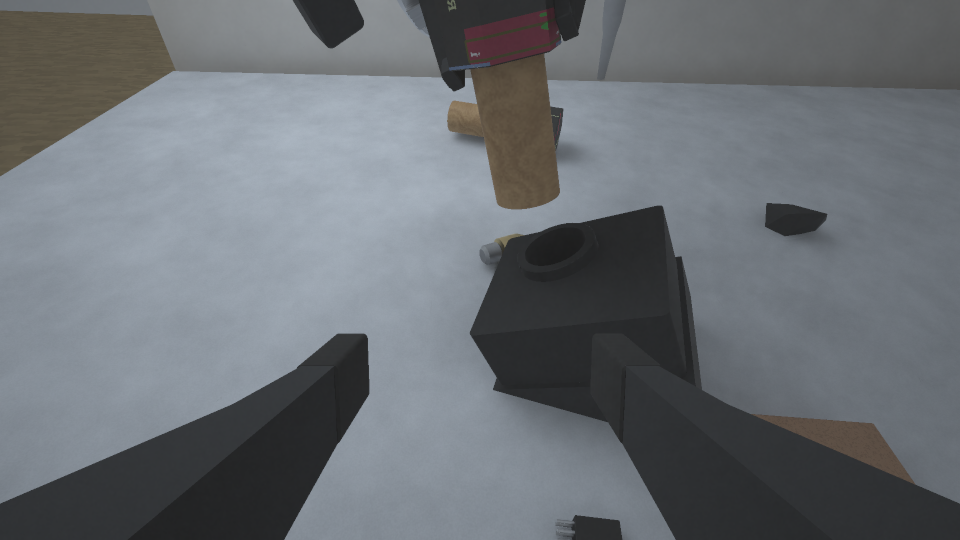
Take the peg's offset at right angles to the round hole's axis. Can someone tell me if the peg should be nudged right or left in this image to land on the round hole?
It should be nudged right.

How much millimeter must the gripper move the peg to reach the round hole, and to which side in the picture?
3 mm to the right

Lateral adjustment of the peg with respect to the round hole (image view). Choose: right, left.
Right

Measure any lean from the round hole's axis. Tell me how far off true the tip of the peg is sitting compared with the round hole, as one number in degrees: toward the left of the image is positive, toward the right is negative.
13°

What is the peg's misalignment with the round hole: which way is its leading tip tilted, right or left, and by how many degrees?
Left, 13 degrees
